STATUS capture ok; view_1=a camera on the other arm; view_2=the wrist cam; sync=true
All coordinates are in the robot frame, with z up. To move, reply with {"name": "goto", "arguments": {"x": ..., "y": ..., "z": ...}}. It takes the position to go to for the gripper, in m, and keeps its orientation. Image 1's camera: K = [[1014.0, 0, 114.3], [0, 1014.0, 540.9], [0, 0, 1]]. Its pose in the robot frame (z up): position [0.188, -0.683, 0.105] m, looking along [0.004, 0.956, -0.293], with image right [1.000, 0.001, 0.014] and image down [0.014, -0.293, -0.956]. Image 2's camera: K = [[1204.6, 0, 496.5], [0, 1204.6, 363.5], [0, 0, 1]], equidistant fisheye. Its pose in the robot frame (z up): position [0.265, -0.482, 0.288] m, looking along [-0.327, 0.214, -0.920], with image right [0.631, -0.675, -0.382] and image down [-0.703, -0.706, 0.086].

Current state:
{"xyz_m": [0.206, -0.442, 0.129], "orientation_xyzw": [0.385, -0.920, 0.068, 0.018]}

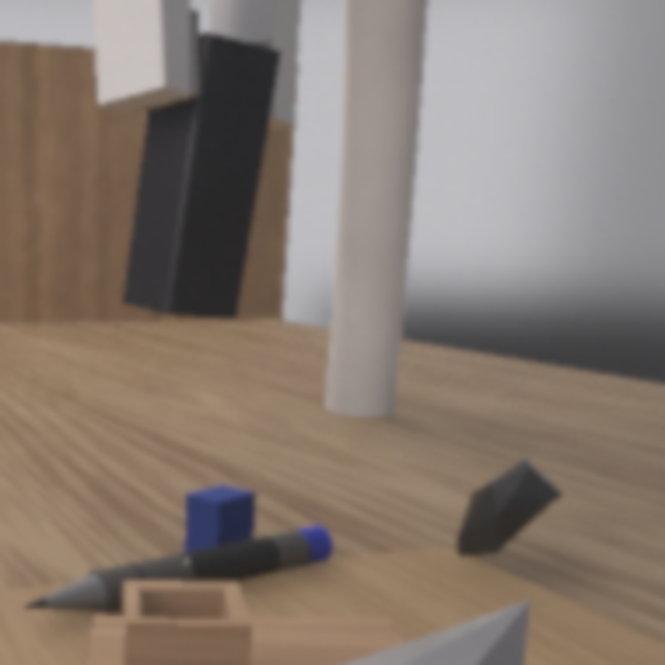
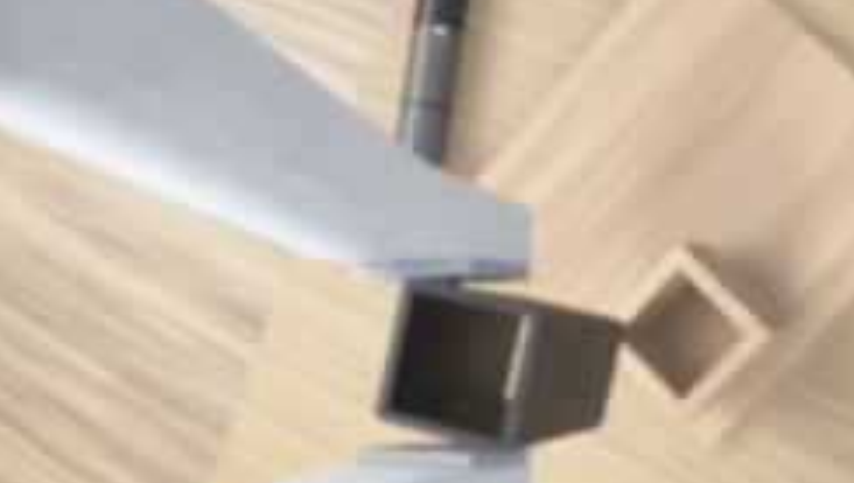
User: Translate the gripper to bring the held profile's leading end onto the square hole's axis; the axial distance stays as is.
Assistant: {"name": "goto", "arguments": {"x": 0.210, "y": -0.445, "z": 0.129}}
